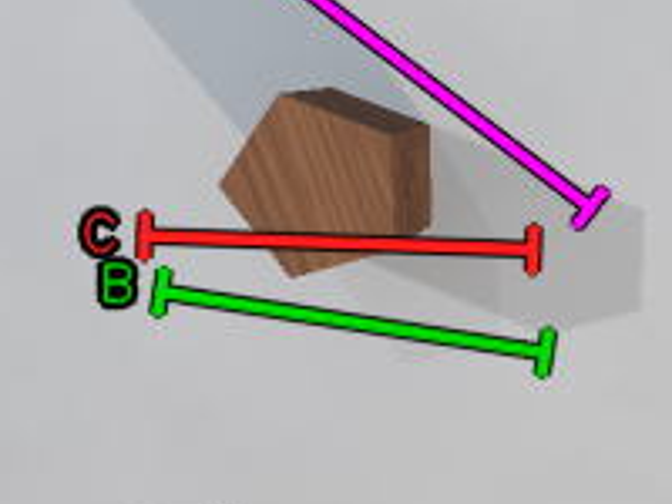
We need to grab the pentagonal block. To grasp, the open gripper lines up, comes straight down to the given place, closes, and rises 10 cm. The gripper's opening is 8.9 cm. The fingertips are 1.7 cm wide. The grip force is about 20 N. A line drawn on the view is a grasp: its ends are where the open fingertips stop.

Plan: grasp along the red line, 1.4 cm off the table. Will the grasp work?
Yes.
